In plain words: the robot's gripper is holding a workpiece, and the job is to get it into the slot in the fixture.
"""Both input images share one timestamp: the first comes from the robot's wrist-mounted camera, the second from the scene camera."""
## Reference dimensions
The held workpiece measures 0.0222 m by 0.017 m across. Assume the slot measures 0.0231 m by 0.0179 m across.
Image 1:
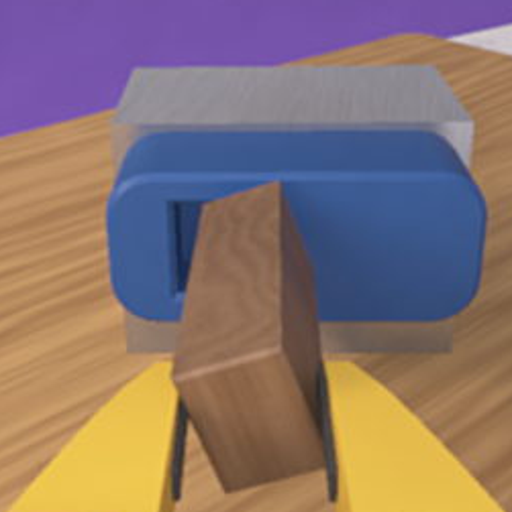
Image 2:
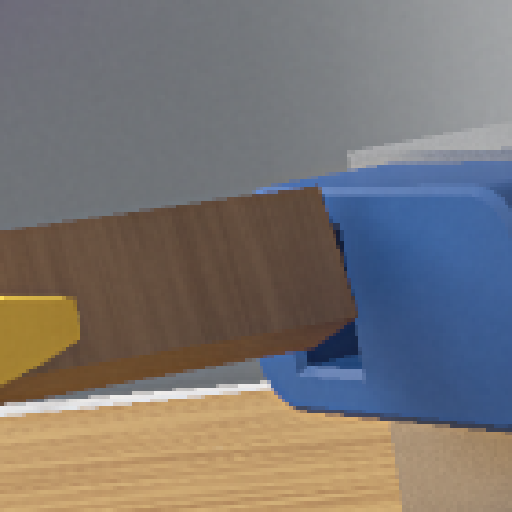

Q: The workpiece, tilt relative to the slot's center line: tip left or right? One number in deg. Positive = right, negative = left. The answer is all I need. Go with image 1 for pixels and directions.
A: 2
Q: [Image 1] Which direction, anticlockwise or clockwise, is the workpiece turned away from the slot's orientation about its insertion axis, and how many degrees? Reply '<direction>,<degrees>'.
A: anticlockwise,20
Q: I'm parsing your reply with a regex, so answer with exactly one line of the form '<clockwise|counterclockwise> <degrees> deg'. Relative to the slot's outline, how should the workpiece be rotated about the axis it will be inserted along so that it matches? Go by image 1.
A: clockwise 20 deg
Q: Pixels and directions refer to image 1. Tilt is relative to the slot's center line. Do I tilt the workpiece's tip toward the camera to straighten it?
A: Yes.
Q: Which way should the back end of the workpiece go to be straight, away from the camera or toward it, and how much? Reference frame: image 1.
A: Away from the camera, 2 degrees.
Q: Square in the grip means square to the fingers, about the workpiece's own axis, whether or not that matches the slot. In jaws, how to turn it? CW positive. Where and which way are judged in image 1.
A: +20°
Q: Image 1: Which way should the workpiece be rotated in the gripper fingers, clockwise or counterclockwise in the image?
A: Clockwise
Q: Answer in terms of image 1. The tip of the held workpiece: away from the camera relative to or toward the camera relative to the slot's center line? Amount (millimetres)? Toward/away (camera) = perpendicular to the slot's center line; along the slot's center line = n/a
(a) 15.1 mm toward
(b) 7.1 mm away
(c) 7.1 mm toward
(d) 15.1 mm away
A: c
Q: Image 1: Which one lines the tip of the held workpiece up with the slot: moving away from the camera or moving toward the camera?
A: Away
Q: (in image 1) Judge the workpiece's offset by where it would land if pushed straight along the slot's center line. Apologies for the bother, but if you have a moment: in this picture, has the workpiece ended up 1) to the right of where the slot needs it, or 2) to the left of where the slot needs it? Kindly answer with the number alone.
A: 1
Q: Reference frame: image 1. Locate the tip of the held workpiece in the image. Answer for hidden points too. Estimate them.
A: x=259, y=235
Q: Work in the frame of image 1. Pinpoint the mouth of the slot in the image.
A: x=215, y=251
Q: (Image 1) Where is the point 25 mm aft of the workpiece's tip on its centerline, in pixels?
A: x=256, y=296
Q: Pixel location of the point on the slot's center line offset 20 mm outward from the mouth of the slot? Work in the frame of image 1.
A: x=211, y=302
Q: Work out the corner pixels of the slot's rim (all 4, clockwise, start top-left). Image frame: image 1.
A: x=172, y=205, x=254, y=205, x=255, y=296, x=177, y=296
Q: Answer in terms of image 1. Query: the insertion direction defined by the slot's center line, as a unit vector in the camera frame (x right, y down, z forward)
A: [0.03, -0.36, 0.93]
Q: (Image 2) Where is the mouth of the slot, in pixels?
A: x=318, y=301
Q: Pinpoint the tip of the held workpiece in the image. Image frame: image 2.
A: x=318, y=267
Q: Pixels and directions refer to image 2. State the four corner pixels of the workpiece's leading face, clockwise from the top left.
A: x=280, y=222, x=321, y=189, x=359, y=313, x=316, y=343
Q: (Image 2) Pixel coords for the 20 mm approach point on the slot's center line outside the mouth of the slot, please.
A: x=211, y=324
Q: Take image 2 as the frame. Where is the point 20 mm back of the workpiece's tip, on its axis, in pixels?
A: x=206, y=285
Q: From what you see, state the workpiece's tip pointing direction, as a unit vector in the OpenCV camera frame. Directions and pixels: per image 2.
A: [0.76, -0.16, 0.63]
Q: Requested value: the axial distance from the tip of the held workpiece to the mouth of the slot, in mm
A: 4.7
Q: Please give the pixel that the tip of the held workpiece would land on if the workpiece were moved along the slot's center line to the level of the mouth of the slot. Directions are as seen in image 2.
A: x=344, y=261
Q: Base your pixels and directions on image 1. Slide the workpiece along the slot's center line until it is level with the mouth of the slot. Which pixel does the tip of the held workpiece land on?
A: x=258, y=225
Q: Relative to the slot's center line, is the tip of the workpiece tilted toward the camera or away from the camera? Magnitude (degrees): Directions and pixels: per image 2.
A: 1° toward
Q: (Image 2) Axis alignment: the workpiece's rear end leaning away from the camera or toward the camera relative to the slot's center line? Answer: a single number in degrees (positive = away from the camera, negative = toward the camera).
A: 1
